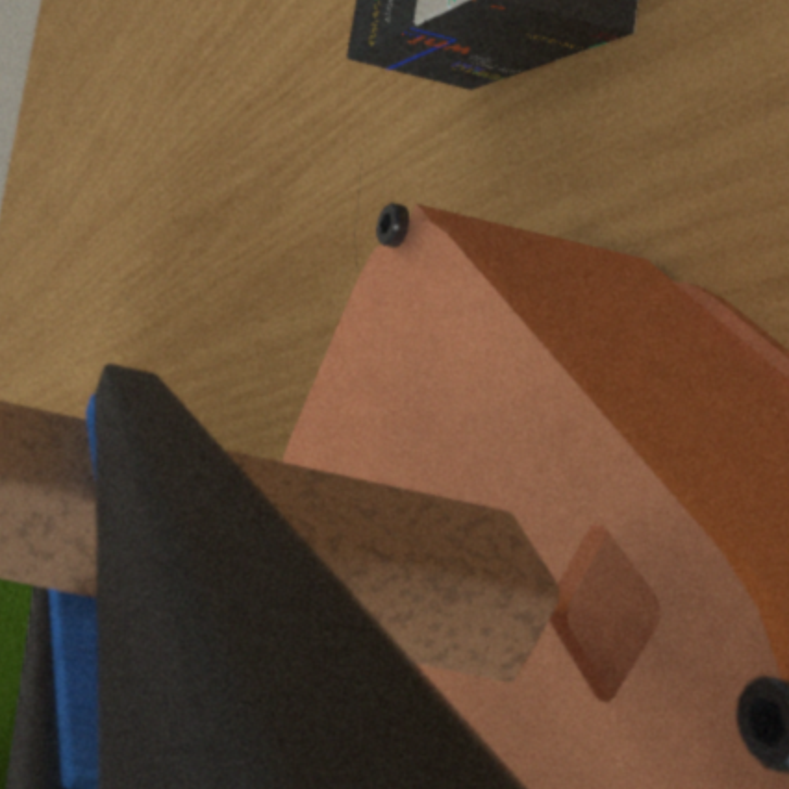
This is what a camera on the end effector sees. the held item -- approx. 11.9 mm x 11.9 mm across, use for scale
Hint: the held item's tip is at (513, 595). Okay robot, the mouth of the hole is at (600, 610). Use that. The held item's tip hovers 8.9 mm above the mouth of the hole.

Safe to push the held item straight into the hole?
Yes. It's lined up and straight, so push it straight in.
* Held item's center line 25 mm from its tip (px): (263, 542)
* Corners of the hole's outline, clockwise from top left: (596, 514), (667, 610), (605, 712), (542, 610)
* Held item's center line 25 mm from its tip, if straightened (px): (263, 542)
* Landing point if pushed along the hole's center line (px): (600, 614)
